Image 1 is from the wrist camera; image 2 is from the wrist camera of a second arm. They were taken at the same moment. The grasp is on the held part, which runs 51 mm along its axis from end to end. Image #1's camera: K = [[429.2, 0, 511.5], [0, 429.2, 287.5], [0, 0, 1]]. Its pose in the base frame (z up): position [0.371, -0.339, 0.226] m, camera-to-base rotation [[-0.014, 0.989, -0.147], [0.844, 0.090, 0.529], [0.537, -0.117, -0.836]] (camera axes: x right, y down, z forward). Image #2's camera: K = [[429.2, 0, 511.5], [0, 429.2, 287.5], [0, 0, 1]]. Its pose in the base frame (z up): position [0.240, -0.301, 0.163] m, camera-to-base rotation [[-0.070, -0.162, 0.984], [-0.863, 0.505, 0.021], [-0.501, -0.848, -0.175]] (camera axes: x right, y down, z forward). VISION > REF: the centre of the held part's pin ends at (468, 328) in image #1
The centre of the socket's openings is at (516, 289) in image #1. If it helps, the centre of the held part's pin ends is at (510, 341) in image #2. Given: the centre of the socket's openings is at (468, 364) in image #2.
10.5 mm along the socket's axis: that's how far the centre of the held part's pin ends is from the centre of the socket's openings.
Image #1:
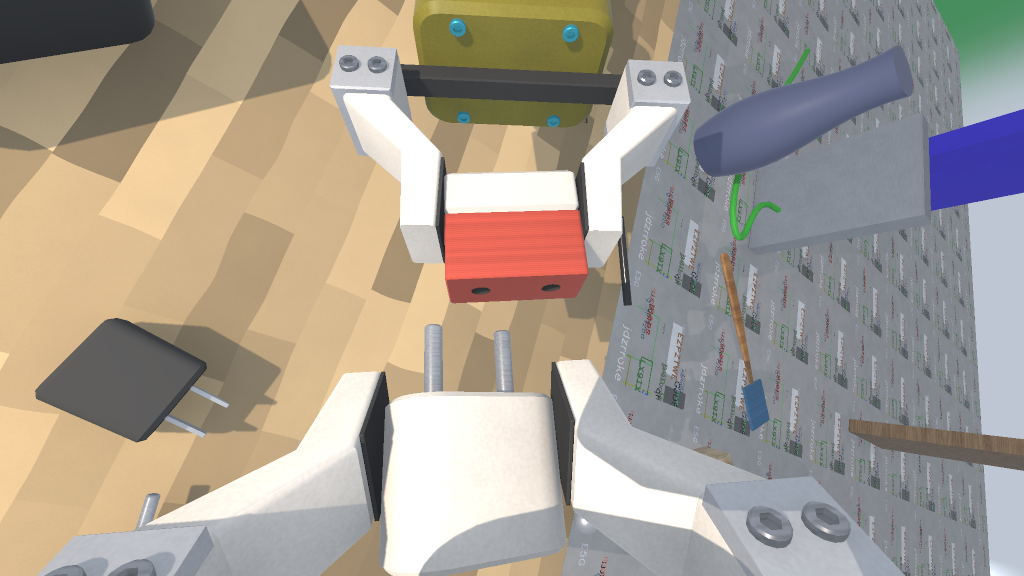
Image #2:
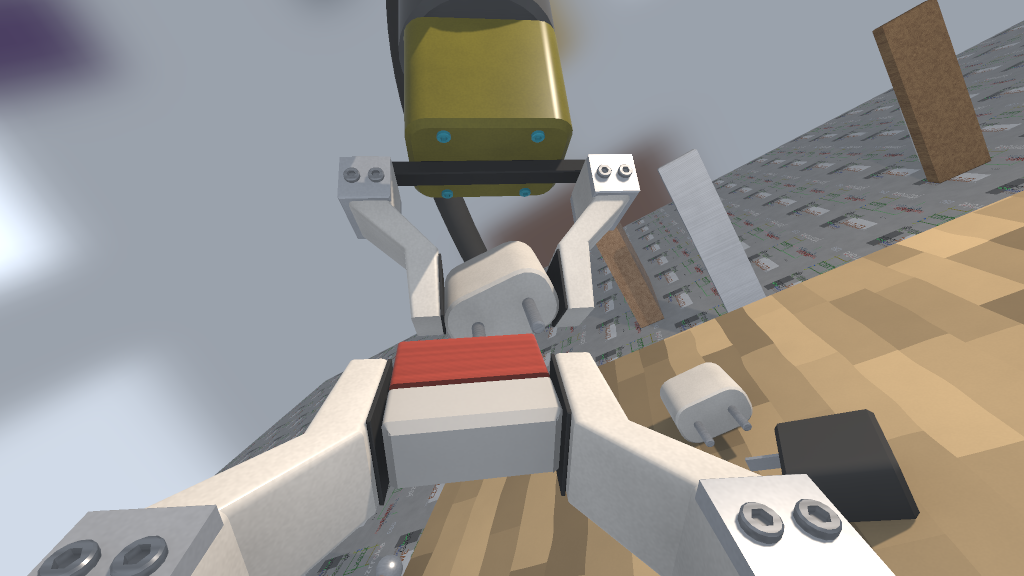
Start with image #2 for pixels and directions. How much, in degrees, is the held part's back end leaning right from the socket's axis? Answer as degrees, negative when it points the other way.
0
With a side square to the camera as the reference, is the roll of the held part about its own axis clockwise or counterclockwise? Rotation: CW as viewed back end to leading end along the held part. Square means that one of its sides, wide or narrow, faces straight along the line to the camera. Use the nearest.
clockwise
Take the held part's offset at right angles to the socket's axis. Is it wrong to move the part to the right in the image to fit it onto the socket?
Yes
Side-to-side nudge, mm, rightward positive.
-13.0 mm
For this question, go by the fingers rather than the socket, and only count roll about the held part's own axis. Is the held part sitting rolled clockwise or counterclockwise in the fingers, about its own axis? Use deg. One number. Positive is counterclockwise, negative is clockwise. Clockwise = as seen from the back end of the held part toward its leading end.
-25
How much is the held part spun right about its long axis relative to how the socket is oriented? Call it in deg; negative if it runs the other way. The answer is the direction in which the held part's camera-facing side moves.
-25
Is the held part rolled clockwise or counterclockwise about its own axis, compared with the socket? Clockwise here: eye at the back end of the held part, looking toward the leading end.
clockwise
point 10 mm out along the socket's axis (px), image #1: (518, 324)
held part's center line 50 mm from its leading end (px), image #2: (493, 279)
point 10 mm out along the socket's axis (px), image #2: (466, 346)
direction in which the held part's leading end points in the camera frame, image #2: [0.14, 0.39, -0.91]
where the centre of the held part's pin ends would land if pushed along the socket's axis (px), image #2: (515, 360)
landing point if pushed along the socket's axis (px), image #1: (467, 291)
